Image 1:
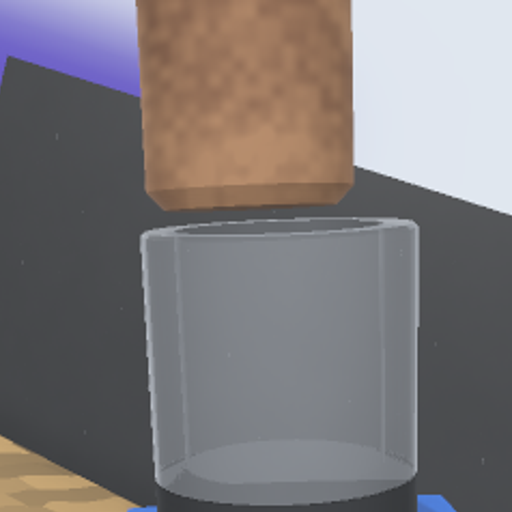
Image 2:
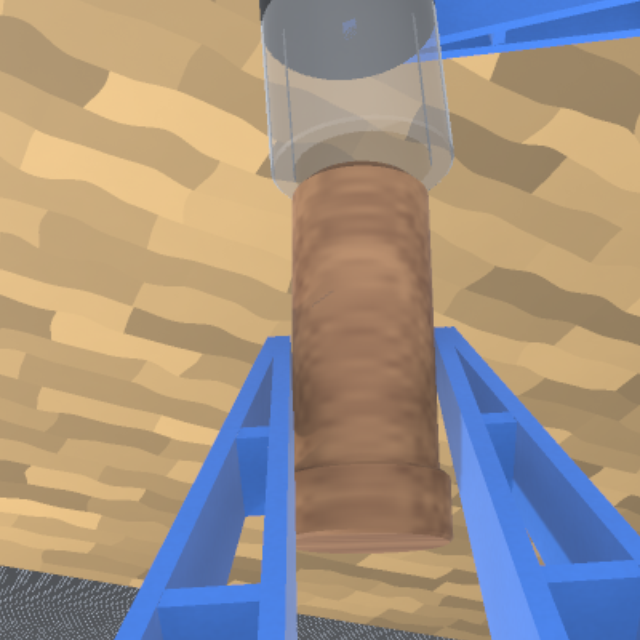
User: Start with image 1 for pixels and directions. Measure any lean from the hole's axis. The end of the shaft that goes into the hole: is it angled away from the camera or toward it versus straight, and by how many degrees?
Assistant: Toward the camera, 4°

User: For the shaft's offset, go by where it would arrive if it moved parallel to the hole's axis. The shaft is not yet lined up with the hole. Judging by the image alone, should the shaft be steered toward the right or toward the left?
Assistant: Toward the right

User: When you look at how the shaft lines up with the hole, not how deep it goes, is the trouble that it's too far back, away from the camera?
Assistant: Yes

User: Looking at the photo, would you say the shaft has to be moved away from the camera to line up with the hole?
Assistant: No
